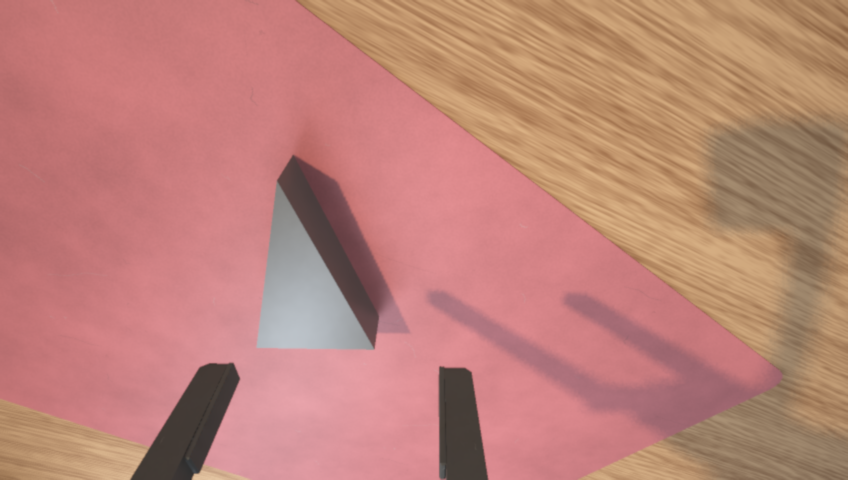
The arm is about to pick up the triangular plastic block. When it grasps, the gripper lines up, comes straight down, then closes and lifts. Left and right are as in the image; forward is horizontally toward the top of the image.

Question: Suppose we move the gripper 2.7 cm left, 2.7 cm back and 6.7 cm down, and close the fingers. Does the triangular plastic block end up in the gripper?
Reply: Yes.

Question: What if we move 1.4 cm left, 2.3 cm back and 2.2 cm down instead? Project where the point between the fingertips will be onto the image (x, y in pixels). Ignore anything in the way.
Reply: (317, 359)
